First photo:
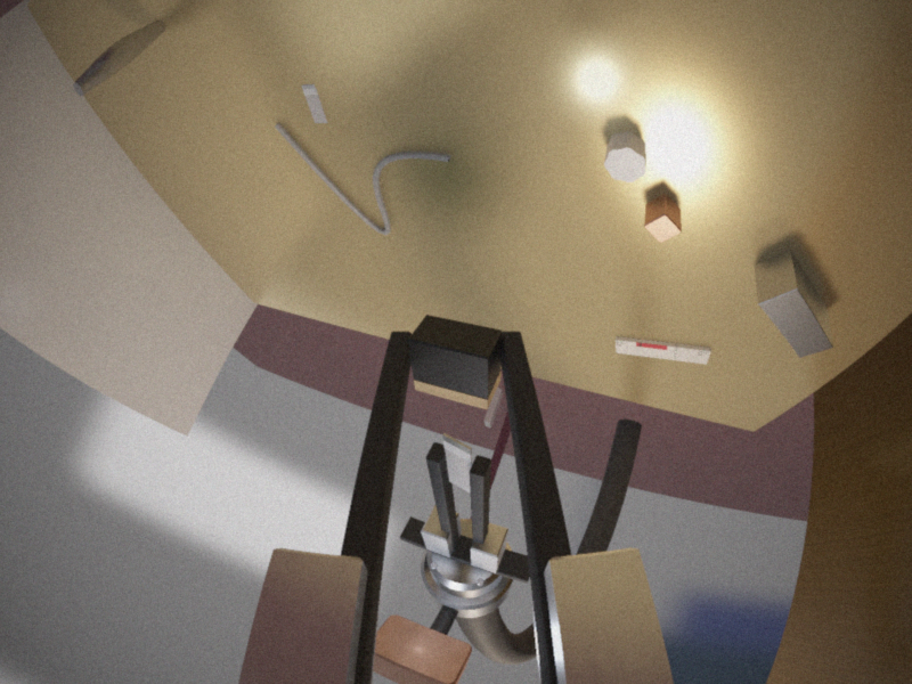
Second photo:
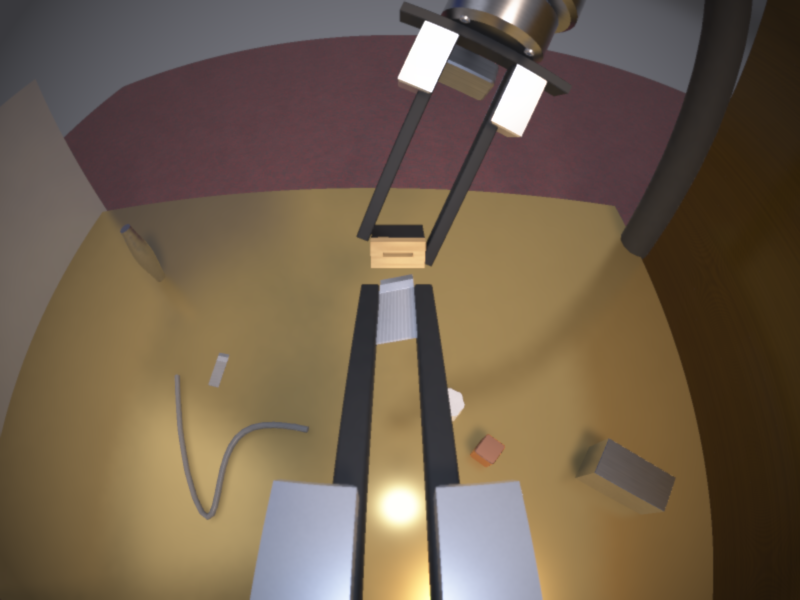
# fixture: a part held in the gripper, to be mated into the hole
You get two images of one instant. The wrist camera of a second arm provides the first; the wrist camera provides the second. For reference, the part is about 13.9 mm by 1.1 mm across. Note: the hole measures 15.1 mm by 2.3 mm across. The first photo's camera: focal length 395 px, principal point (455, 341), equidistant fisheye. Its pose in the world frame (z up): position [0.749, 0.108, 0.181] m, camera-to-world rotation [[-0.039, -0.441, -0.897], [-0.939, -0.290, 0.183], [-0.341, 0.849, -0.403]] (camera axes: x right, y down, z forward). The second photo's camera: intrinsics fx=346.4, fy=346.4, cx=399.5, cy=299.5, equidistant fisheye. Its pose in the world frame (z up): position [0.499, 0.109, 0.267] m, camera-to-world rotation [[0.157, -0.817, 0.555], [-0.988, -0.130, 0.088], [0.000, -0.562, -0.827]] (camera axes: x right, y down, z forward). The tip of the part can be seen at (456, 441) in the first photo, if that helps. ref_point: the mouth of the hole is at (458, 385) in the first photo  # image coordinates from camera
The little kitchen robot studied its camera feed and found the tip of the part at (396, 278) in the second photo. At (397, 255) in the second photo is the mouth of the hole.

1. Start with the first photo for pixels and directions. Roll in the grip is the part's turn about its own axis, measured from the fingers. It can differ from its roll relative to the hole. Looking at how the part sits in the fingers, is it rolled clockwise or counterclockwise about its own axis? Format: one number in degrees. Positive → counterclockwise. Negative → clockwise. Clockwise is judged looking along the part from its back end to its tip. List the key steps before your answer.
Across its tip, its midline runs from (443, 433) to (470, 448)
Square in the fingers, that would run from (441, 436) to (472, 445)
So it's rolled about 13° counterclockwise
Answer: 13
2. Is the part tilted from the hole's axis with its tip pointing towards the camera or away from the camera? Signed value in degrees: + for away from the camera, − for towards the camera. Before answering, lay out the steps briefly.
Tip at (456, 441)
30 mm back along its center line: (460, 477)
If it were straight, that would be at (460, 477)
The difference has a component of 0.0 px away from the camera
At about 1.8 px/mm, that's 0.0 / 1.8 = 0.0 mm
Its back end leans asin(0.0 / 30) = 0° that way
Answer: 0
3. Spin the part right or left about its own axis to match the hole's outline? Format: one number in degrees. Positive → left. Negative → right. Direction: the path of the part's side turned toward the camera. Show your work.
Across its tip, its midline runs from (443, 433) to (470, 448)
Matched to the hole, that would run from (441, 436) to (472, 445)
So it's rolled about 13° left
Answer: -13
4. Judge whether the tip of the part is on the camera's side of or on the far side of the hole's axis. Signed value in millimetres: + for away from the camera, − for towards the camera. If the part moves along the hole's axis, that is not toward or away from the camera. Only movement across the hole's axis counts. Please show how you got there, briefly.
The first photo: tip at (456, 441), hole at (458, 385)
The second photo: tip at (396, 278), hole at (397, 255)
Let g be the gap along the axis, d the offset away from the first photo's camera, and s the offset to the right in the first photo
s ≈ -2.2 mm
In the first photo it looks 23.1 mm out along the axis: 0.69 g - 0.73 d - 0.01 s = 23.1
In the second photo it looks 9.8 mm out along the axis: 0.45 g + 0.8 d + 0.39 s = 9.8
Solving: g = 29.8 mm, d = -3.4 mm
Answer: -3.4
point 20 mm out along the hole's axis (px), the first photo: (460, 419)
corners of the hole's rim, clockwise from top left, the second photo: (382, 253), (412, 253), (412, 257), (383, 257)
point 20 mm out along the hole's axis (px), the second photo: (397, 274)
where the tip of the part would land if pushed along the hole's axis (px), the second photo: (396, 247)
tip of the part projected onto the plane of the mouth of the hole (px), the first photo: (452, 392)
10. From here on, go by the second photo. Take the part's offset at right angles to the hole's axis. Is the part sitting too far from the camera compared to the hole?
No
